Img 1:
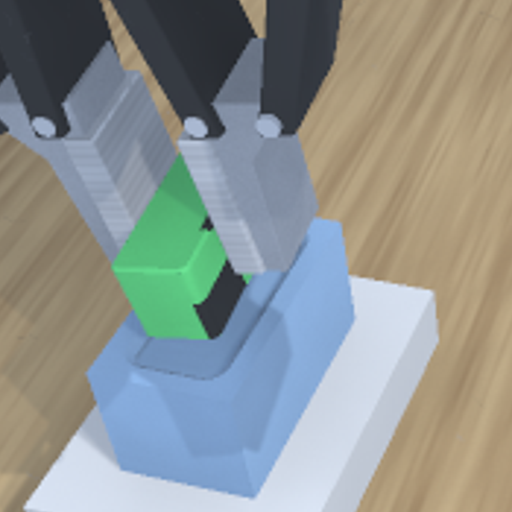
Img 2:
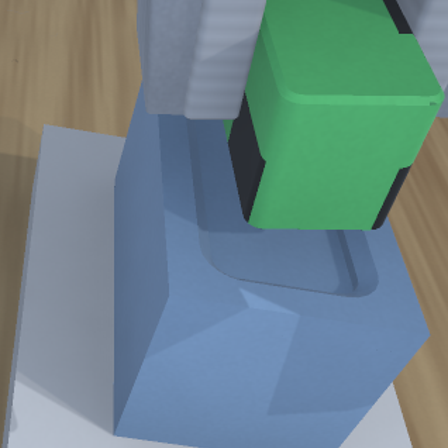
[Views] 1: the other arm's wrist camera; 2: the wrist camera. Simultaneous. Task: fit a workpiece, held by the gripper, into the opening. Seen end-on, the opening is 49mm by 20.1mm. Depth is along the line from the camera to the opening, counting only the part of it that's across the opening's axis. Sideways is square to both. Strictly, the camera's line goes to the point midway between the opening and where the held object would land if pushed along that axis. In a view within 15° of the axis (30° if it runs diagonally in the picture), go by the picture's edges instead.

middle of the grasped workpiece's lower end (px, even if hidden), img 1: (221, 265)
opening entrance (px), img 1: (220, 293)
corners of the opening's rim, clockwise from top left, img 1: (226, 219), (304, 234), (215, 375), (128, 358)
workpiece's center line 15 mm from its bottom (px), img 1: (197, 213)
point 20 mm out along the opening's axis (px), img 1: (203, 222)
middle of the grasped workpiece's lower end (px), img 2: (282, 117)
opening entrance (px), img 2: (268, 161)
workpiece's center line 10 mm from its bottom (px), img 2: (300, 56)
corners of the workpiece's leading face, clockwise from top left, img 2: (206, 30), (308, 31), (379, 230), (249, 228)
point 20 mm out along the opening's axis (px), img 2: (324, 37)
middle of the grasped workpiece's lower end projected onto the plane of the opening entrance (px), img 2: (267, 151)
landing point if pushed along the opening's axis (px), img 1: (226, 286)

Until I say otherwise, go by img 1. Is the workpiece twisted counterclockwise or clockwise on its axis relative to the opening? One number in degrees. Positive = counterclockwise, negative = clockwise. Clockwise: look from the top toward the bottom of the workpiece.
3

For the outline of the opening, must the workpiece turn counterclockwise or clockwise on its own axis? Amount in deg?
3° clockwise

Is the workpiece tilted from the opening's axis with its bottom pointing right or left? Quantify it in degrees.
9° right

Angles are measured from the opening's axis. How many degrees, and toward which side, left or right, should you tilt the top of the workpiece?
9 degrees, right

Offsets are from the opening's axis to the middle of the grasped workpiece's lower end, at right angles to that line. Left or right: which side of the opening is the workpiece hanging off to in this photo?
right

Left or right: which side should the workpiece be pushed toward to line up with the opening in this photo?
left

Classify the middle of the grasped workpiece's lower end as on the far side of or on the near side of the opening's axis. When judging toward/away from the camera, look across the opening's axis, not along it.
far side

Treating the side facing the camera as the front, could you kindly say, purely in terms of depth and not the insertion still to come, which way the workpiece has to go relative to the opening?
Toward the front
